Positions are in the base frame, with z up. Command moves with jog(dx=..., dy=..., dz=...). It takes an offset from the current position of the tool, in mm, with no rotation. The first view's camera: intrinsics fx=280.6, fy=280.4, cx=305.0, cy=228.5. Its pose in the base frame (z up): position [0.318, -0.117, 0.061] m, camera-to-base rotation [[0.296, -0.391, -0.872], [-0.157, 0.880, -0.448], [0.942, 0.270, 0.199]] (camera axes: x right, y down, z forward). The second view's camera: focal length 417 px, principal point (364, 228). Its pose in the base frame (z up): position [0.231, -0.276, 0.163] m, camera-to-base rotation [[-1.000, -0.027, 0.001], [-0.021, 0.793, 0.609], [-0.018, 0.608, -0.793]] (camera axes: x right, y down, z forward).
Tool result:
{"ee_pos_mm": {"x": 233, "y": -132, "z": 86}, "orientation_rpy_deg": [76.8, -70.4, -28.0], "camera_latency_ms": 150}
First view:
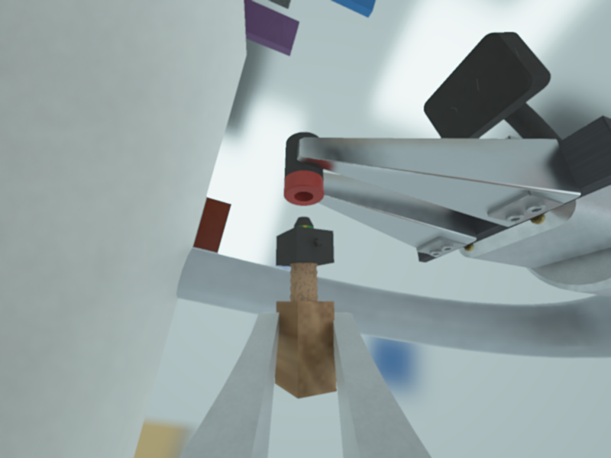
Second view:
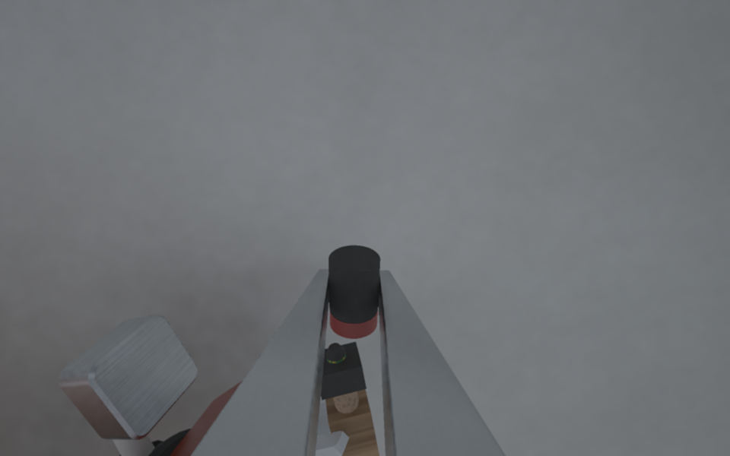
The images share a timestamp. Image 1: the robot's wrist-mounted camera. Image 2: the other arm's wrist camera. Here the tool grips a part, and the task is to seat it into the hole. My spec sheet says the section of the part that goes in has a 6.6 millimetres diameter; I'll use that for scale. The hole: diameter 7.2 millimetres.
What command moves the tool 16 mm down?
jog(dx=0, dy=0, dz=-16)
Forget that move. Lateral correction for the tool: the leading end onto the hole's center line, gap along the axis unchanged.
jog(dx=-6, dy=0, dz=2)
